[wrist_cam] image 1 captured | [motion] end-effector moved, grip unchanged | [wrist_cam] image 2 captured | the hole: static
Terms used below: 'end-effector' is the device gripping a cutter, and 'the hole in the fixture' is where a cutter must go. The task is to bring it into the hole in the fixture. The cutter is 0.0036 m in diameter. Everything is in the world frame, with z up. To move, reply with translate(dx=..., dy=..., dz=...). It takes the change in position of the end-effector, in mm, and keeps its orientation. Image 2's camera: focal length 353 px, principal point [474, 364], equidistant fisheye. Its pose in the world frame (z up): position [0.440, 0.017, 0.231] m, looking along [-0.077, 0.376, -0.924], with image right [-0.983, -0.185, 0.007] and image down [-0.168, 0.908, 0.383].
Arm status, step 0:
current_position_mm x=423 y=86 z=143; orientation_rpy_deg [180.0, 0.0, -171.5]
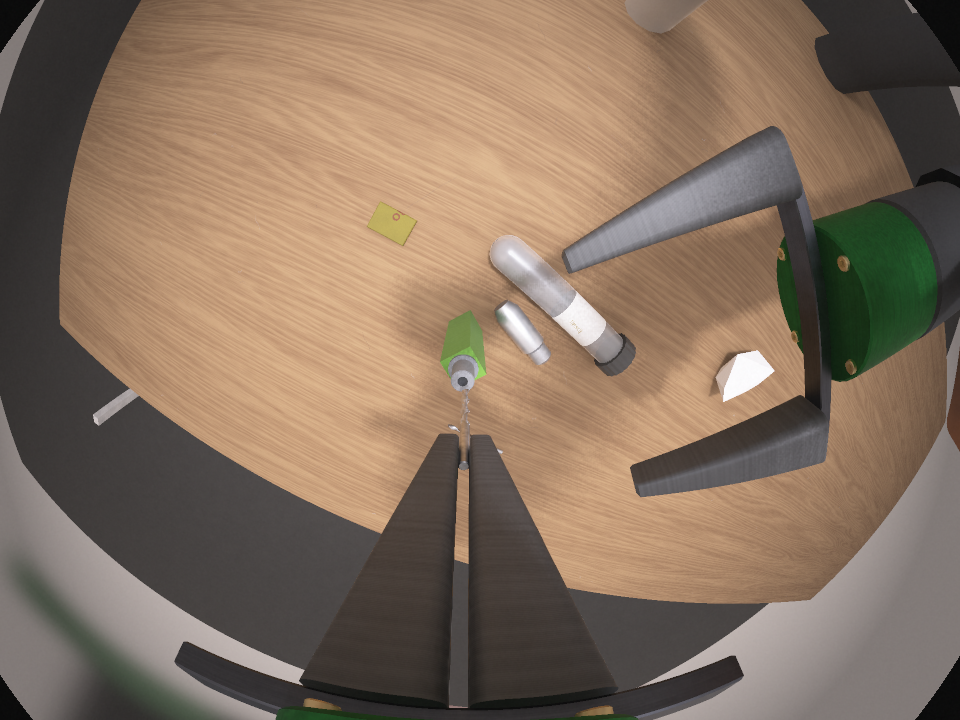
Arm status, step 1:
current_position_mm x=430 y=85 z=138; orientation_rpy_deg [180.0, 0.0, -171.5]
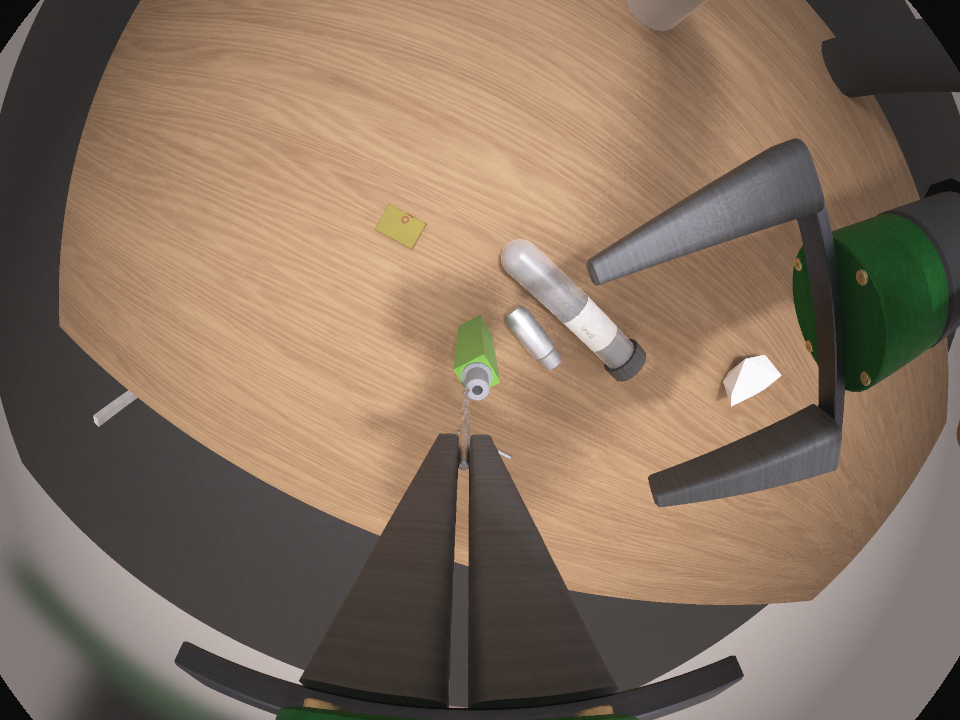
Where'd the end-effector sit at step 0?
x=423 y=86 z=143
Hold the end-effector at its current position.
translate(dx=0, dy=0, dz=0)
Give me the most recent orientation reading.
[180.0, 0.0, -171.5]
